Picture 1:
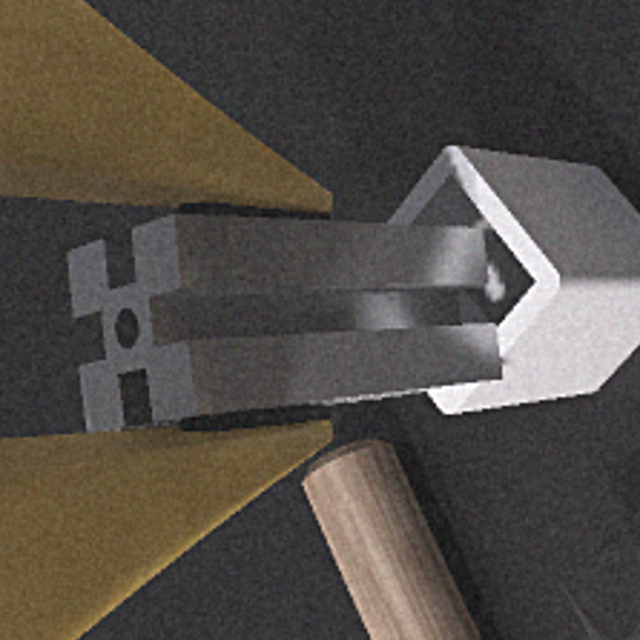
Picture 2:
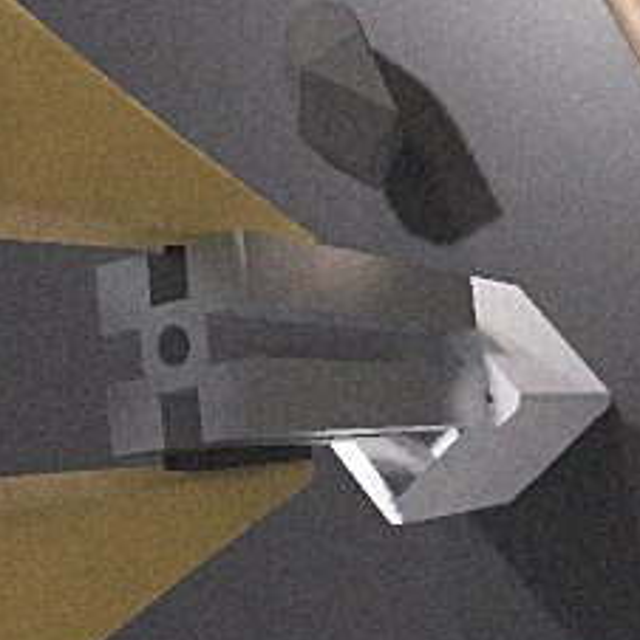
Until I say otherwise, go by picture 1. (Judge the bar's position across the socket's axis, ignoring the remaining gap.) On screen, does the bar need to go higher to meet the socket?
Yes

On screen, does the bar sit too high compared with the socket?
No

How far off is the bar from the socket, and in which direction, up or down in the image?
5 mm down

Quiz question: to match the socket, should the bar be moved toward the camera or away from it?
Toward it

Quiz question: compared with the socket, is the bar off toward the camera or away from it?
Away from it

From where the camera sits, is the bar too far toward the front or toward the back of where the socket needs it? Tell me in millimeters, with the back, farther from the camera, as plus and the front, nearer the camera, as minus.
+2 mm

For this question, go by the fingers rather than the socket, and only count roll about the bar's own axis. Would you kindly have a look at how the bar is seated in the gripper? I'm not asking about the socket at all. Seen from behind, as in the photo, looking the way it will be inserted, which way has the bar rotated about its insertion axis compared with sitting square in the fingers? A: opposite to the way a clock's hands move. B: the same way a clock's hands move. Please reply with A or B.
A

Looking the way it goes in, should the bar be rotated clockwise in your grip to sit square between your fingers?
Yes

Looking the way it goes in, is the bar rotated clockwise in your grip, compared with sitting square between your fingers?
No

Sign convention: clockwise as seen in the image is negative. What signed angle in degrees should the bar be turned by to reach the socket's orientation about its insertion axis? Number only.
34

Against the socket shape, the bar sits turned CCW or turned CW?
CW

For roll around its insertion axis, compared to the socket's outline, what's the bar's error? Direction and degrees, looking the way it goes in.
Clockwise 34°
